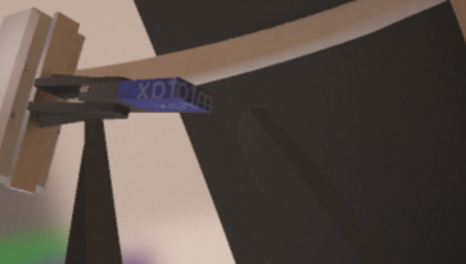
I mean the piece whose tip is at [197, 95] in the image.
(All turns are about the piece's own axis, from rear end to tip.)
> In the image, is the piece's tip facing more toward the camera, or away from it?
Toward
